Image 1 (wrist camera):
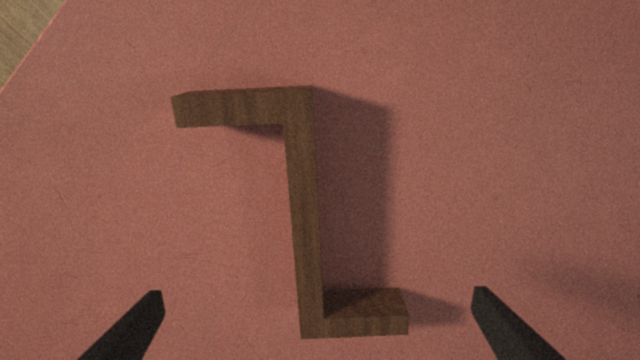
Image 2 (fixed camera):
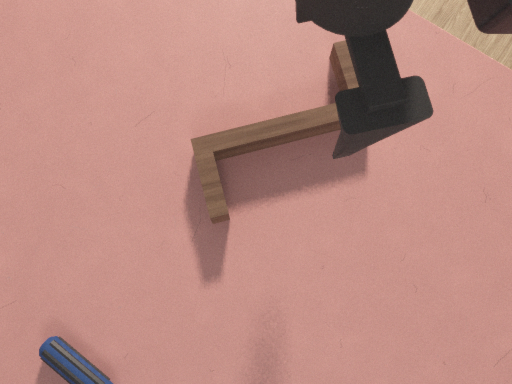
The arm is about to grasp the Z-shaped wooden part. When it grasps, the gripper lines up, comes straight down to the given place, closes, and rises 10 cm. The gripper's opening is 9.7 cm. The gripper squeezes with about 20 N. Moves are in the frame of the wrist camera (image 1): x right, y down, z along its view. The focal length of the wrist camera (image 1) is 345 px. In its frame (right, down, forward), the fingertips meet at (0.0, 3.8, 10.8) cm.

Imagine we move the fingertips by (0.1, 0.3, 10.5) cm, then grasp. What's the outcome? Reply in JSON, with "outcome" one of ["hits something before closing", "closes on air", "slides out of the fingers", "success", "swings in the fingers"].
{"outcome": "success"}

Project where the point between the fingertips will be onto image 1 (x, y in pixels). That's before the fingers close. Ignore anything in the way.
(321, 246)

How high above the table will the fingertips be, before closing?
1.1 cm
